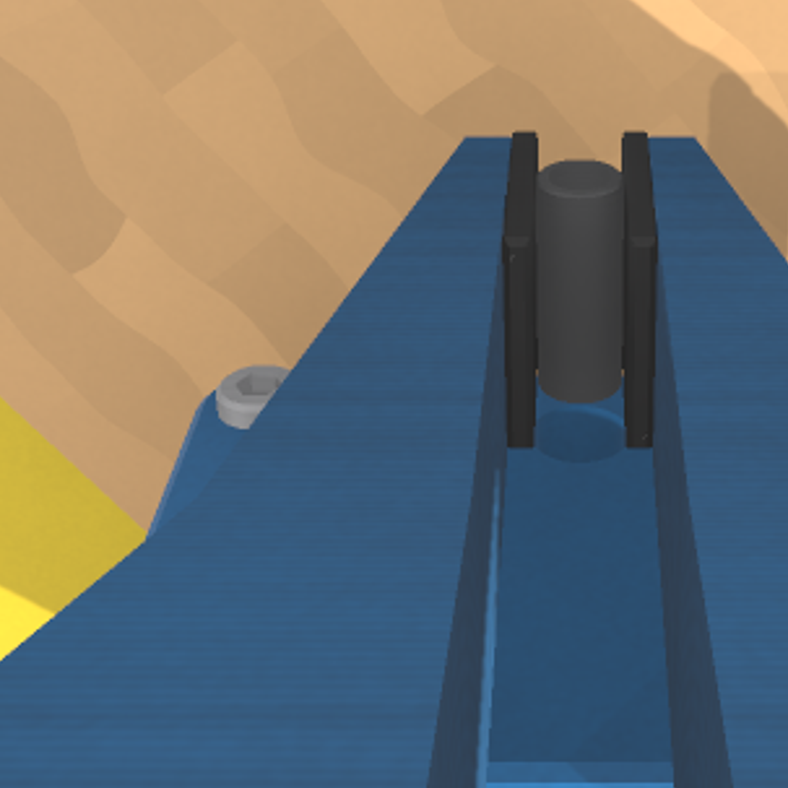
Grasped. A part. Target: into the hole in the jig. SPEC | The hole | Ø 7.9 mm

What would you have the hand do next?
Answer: It's lined up and straight, so push it straight in.
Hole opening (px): (580, 433)
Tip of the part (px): (580, 380)
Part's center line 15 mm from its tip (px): (579, 206)
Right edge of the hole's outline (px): (630, 433)
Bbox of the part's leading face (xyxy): [538, 358, 621, 403]
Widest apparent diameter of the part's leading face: 83 px
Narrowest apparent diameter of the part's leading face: 45 px
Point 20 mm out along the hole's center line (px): (579, 206)
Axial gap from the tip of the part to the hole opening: 5 mm
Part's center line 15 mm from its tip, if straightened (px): (580, 206)
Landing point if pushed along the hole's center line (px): (580, 436)
